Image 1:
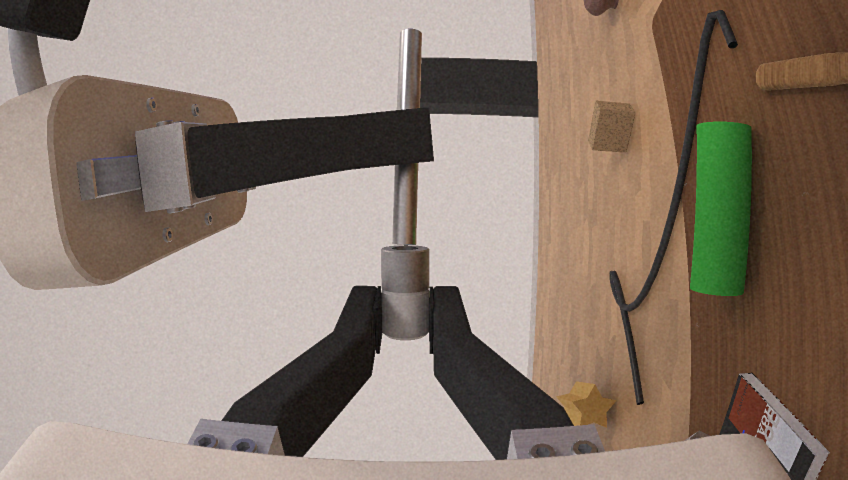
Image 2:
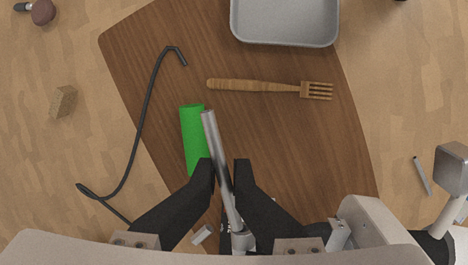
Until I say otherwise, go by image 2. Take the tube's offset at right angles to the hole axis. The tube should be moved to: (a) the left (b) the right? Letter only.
b

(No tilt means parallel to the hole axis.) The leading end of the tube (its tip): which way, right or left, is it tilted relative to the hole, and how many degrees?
Right, 9°

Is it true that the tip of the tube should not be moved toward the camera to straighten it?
Yes

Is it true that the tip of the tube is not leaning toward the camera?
No
